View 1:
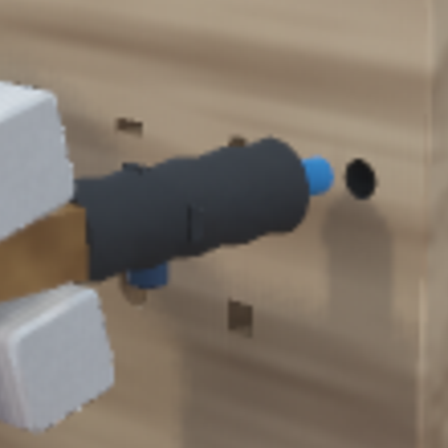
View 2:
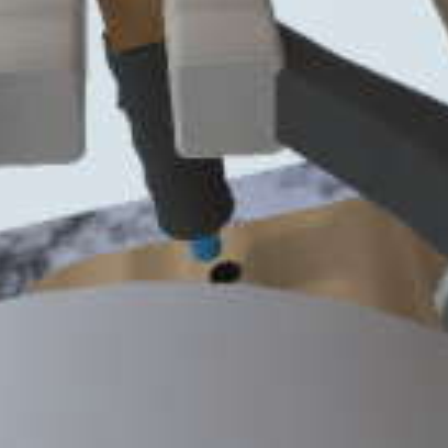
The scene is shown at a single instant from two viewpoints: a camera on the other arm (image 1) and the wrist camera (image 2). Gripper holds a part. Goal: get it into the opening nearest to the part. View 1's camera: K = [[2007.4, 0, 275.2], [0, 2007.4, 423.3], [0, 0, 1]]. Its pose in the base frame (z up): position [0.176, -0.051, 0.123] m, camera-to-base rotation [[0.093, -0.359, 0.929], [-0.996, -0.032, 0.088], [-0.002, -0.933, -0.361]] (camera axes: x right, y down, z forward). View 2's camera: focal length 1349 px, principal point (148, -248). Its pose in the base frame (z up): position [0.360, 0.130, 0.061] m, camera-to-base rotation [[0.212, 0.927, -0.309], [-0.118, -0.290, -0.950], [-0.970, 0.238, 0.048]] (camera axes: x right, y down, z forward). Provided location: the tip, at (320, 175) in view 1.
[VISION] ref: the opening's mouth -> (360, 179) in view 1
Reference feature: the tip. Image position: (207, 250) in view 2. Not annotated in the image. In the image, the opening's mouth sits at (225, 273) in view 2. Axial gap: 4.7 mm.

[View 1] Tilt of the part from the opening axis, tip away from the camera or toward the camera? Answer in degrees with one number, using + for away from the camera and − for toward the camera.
-2

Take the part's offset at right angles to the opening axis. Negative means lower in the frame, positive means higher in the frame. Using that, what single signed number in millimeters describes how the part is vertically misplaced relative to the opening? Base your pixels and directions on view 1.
+1.4 mm

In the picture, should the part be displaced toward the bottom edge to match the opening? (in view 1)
Yes

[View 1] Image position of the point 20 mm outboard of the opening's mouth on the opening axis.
(216, 218)

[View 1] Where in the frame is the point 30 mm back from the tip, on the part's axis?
(80, 232)

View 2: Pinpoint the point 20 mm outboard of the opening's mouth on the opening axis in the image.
(186, 138)

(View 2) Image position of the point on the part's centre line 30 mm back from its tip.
(145, 43)

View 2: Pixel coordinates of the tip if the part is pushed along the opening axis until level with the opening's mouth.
(216, 281)

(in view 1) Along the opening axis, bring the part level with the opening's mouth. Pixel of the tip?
(352, 166)

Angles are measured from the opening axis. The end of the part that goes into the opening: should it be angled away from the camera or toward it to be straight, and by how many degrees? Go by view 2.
Toward the camera, 2°

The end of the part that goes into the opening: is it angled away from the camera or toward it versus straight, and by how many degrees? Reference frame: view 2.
Away from the camera, 2°

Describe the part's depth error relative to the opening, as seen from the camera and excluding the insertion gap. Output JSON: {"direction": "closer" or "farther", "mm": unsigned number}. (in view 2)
{"direction": "closer", "mm": 0.9}

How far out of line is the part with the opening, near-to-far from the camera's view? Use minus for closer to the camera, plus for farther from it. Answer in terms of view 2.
-0.9 mm
